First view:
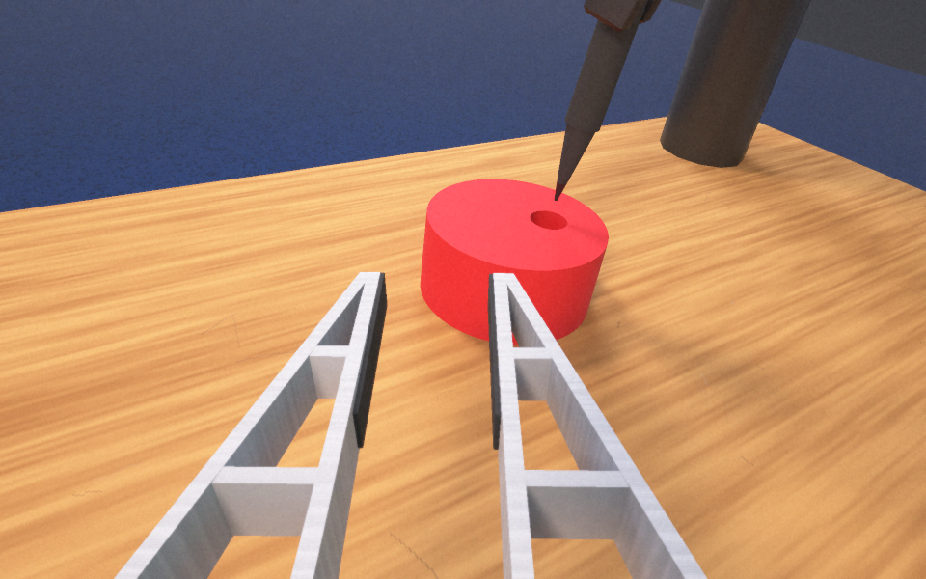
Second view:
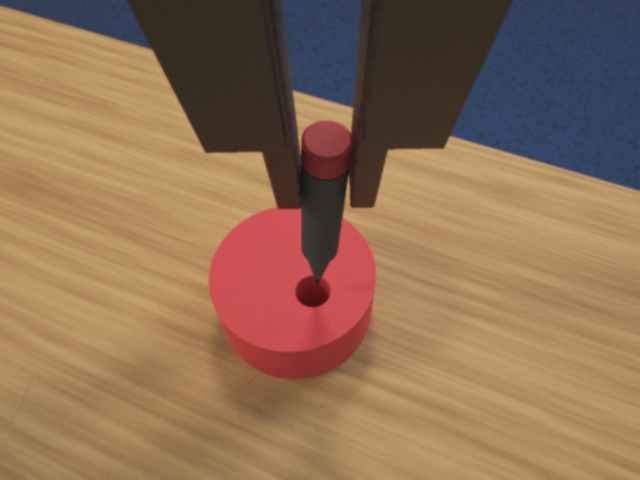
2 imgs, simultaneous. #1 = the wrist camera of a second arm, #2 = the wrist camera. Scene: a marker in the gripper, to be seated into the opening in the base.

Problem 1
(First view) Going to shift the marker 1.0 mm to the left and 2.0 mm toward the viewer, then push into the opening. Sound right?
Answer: Not yet. Swing the marker's top 6.0 degrees to the left, pivoting on its lower end. Then make that move, and guide it straight in.
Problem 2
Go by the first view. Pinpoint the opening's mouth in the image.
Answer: (548, 219)
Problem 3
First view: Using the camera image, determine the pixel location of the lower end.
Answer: (555, 200)
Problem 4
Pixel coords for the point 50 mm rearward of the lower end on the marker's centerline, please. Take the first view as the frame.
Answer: (595, 85)
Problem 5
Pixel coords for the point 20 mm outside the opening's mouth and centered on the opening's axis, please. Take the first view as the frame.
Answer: (558, 178)
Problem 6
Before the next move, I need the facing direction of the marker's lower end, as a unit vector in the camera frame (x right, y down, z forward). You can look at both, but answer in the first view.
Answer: [-0.22, 0.79, 0.57]
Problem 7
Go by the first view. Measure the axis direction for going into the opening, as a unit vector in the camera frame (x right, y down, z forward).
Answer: [-0.12, 0.81, 0.58]
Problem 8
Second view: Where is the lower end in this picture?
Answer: (317, 282)
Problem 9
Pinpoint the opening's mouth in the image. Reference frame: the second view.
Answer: (312, 291)
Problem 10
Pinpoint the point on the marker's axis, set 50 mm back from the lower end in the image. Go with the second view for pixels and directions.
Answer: (321, 227)
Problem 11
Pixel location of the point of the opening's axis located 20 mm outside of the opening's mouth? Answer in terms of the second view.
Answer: (311, 269)
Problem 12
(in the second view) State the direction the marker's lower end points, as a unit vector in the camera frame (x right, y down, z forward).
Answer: [-0.05, 0.46, 0.89]
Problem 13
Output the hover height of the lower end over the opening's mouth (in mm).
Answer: 8.9 mm
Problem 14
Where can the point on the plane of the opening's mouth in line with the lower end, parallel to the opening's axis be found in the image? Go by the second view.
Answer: (317, 291)
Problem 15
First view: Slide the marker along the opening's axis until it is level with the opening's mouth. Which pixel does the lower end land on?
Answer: (551, 218)
